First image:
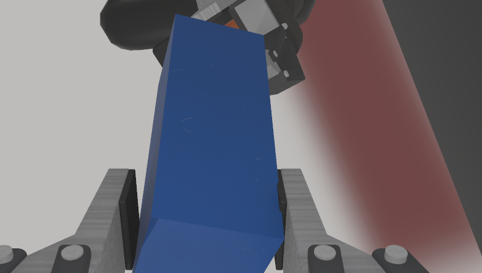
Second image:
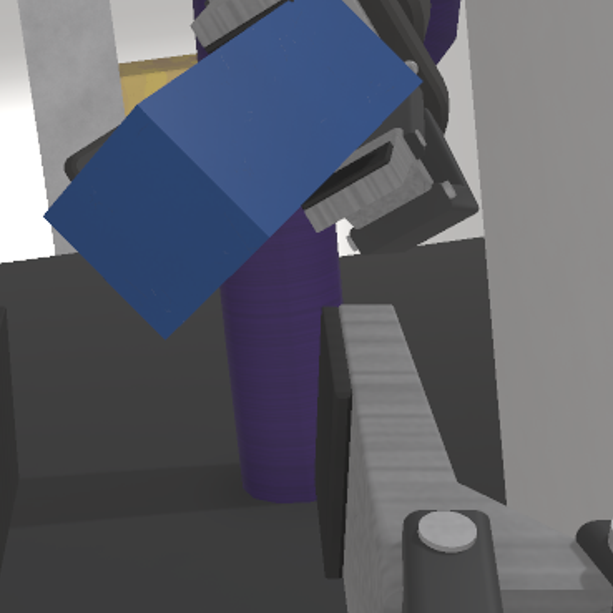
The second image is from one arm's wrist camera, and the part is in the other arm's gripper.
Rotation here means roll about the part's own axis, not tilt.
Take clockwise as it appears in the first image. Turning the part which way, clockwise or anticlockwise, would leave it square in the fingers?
anticlockwise
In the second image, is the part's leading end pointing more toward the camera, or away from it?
toward
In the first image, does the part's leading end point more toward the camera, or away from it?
away
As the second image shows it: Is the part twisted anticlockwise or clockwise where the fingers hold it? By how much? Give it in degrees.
16° anticlockwise
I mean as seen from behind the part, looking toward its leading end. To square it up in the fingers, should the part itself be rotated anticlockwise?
yes
